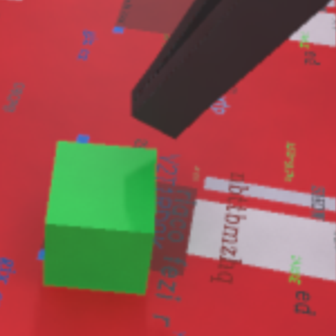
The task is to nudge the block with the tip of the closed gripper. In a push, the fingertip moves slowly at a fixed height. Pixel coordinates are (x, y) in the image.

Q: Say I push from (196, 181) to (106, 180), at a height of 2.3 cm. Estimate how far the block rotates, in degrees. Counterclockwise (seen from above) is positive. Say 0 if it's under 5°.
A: 28
